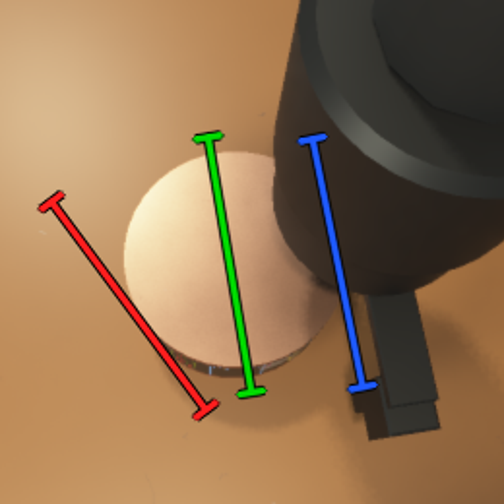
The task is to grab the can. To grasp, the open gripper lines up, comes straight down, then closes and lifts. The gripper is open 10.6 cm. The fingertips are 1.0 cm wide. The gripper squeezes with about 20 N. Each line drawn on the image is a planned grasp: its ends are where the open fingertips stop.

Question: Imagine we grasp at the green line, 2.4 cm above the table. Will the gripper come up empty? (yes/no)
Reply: no
